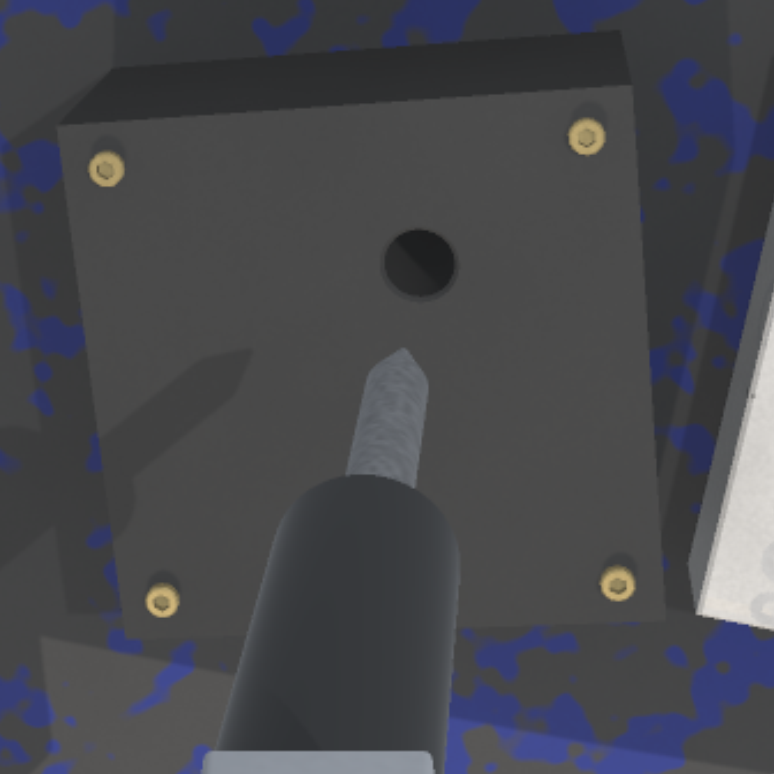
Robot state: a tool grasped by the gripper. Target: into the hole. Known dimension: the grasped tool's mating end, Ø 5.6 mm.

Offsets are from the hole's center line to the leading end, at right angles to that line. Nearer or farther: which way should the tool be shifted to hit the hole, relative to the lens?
Farther
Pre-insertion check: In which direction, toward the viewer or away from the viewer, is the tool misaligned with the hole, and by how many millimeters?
Toward the viewer, 6.6 mm
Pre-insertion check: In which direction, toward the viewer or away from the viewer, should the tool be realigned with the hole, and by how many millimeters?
Away from the viewer, 6.6 mm
